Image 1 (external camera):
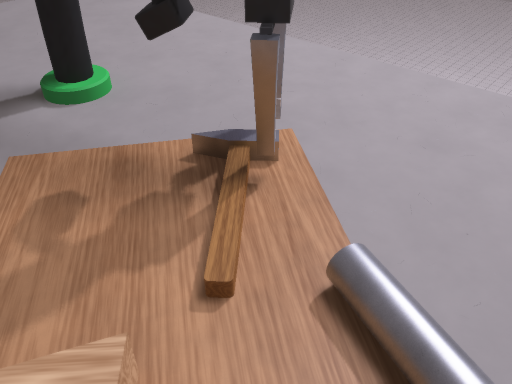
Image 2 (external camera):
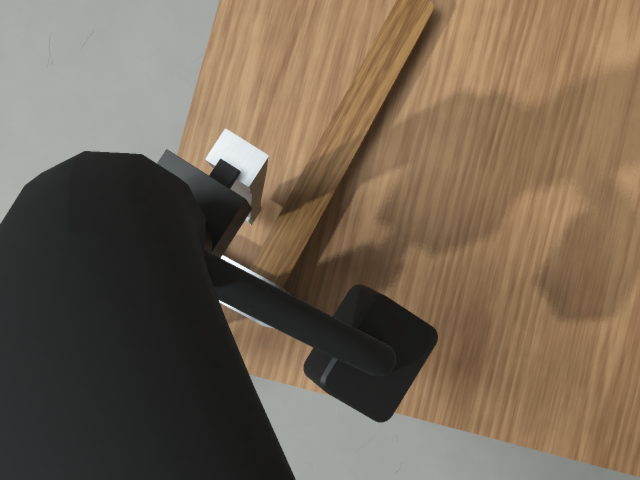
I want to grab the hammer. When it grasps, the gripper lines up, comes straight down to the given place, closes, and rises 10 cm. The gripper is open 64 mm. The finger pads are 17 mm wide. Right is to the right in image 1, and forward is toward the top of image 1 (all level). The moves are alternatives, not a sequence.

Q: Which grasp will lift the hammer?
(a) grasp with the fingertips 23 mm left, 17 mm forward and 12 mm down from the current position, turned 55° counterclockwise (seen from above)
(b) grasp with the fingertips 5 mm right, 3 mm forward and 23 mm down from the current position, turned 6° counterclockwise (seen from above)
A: (b)
